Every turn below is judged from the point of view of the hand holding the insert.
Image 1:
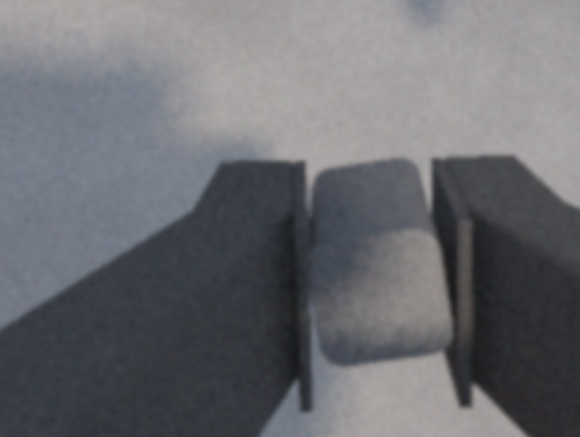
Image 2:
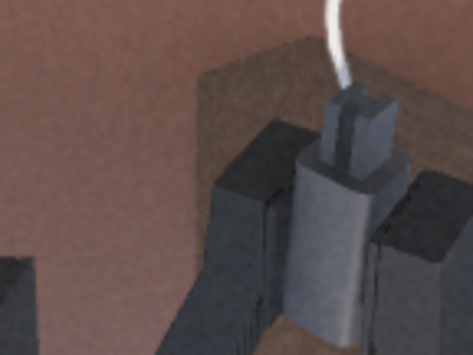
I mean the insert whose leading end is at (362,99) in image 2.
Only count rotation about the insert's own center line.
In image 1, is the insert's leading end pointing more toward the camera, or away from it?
Away

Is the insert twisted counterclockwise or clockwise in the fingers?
Counterclockwise
